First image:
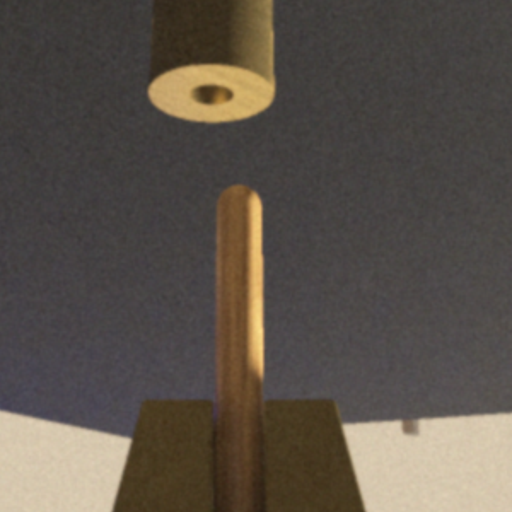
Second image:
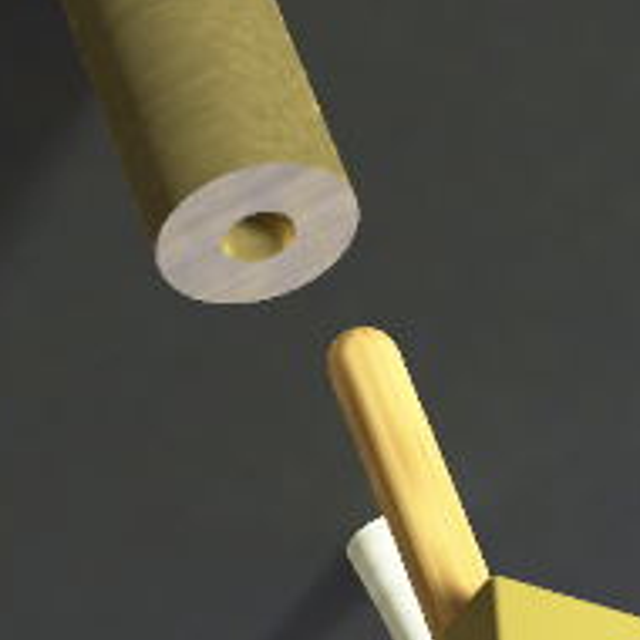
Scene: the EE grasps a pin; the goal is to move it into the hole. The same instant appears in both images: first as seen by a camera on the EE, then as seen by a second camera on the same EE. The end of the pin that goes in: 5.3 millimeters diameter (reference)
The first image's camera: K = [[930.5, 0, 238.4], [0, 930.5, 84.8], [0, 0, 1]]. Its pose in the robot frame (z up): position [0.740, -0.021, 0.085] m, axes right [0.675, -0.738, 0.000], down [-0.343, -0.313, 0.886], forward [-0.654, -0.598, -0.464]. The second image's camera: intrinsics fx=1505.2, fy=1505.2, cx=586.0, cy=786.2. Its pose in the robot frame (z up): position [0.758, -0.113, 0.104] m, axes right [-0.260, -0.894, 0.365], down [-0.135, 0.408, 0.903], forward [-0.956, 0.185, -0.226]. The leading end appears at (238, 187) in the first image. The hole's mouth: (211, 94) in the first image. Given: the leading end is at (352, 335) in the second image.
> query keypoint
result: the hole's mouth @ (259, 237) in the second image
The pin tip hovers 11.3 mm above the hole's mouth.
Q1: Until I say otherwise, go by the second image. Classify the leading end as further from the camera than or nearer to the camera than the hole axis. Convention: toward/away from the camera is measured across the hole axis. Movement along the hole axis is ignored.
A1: Nearer
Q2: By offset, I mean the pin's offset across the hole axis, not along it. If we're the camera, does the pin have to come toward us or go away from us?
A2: away from us
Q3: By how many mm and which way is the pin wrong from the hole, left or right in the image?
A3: 3.8 mm right
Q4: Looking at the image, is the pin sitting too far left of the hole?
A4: No
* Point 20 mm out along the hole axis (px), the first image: (208, 251)
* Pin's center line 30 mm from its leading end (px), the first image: (238, 454)
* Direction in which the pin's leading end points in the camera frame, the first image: [0.00, -0.89, 0.46]
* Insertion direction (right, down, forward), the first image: [0.00, -0.89, 0.46]
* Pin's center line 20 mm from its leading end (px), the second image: (448, 577)
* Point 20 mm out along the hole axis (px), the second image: (348, 467)
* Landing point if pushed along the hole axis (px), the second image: (302, 206)
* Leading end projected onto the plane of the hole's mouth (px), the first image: (238, 103)
